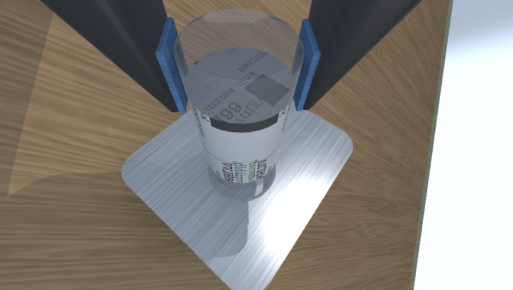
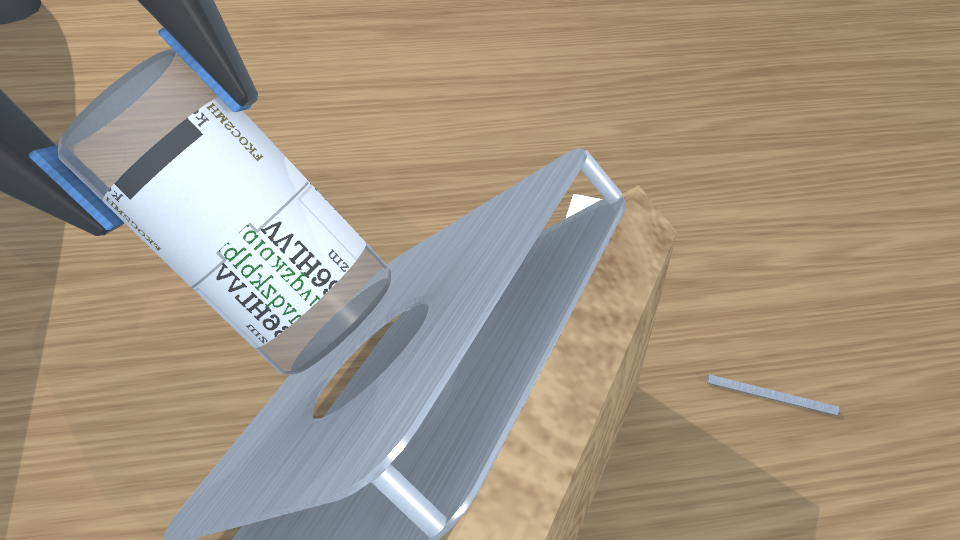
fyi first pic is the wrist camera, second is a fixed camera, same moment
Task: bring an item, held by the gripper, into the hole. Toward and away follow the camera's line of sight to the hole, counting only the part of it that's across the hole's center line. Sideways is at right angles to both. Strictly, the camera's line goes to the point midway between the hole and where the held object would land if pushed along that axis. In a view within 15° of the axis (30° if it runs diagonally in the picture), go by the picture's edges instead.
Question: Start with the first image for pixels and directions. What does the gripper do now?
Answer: It's lined up and straight, so guide it straight in.
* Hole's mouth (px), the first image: (240, 167)
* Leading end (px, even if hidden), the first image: (242, 159)
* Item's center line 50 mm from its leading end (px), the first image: (241, 105)
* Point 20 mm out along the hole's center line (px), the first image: (240, 152)
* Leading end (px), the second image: (340, 324)
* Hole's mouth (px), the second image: (367, 356)
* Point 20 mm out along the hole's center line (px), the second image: (316, 305)
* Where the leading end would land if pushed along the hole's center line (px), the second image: (370, 354)
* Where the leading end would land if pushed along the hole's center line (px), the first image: (242, 167)
